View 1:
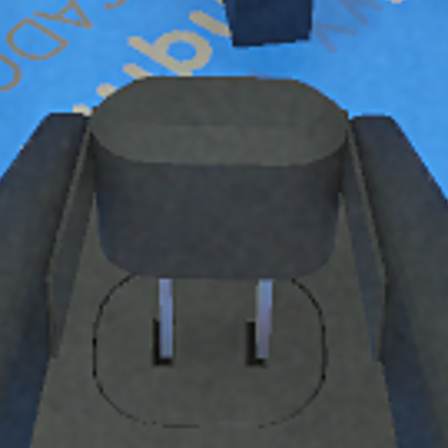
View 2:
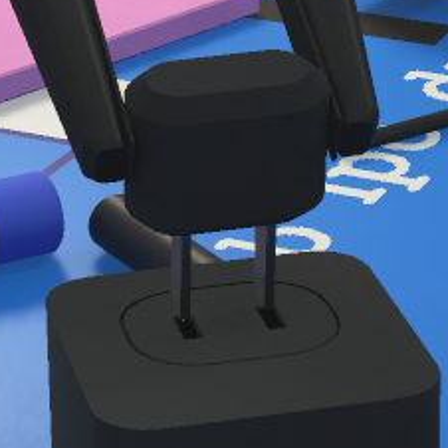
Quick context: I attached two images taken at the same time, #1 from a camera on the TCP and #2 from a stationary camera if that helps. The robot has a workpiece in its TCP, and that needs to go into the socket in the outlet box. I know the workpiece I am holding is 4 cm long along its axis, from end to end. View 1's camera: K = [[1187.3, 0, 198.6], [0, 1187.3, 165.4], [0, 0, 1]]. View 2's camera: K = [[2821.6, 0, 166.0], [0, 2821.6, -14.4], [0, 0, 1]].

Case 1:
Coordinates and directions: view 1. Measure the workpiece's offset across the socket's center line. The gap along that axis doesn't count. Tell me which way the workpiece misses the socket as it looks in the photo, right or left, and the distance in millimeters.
Right, 0.7 millimeters

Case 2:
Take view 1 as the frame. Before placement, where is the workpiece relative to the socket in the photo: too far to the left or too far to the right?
It's too far to the right.

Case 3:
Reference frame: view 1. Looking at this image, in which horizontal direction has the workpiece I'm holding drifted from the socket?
To the right.

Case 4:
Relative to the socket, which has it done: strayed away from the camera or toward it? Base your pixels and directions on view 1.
toward

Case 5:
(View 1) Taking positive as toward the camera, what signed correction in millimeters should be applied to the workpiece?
-1.5 mm

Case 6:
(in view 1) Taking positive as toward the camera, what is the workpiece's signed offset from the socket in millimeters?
+1.5 mm

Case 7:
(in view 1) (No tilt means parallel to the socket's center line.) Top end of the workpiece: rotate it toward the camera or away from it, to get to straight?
Toward

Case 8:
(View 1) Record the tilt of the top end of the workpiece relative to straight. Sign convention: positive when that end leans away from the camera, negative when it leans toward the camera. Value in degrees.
10.5°
